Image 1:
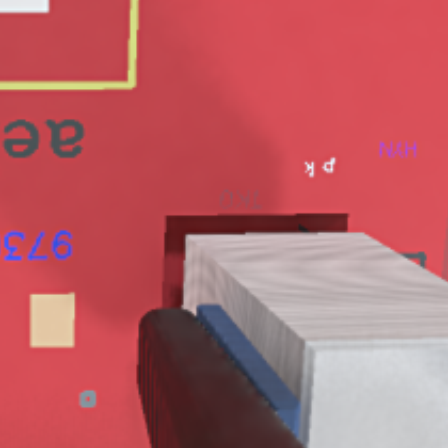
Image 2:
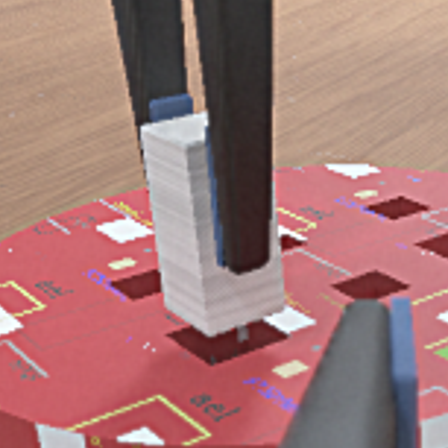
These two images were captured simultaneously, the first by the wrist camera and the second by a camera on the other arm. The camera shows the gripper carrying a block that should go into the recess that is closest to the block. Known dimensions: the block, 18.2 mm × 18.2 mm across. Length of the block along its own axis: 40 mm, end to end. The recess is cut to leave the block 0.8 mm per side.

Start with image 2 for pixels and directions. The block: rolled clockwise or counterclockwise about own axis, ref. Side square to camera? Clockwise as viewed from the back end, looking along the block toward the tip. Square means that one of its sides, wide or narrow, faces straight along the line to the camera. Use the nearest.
Counterclockwise

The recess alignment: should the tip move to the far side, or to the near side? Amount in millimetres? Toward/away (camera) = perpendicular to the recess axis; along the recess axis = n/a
0 mm

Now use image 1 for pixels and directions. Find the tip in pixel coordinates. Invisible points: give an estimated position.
(267, 318)

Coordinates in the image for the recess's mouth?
(251, 304)

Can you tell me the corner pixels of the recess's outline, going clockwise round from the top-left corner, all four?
(165, 215), (348, 213), (334, 389), (157, 393)

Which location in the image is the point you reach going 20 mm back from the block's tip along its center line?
(330, 377)

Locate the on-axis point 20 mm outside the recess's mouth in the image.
(310, 358)

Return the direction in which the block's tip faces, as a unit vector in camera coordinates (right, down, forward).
[-0.08, -0.28, 0.96]

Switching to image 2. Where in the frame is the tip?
(225, 311)

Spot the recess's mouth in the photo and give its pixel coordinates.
(228, 335)

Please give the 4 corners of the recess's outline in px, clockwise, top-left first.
(164, 334), (244, 307), (293, 336), (211, 366)

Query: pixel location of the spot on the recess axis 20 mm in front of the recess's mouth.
(218, 247)

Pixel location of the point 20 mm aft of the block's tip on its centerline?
(215, 221)

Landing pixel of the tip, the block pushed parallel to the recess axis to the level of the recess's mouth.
(228, 335)

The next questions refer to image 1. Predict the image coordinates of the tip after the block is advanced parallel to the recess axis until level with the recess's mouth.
(252, 304)
